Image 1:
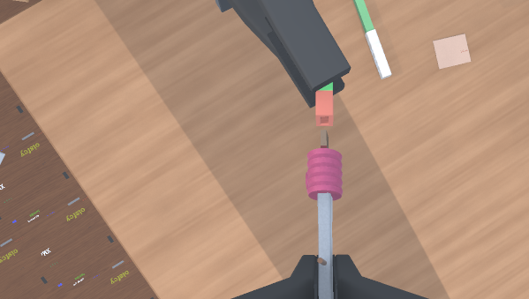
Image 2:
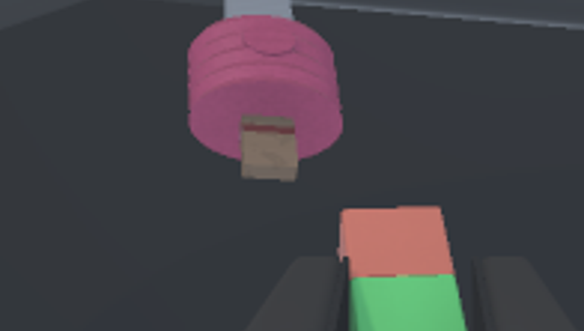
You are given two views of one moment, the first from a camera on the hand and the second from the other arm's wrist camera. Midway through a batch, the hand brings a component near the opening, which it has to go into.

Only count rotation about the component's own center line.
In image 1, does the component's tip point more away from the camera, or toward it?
Away
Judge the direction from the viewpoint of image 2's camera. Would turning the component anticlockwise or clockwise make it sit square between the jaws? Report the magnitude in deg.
Anticlockwise, 6°
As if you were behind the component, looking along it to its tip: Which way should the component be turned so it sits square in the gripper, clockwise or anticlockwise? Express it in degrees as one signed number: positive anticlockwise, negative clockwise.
-6
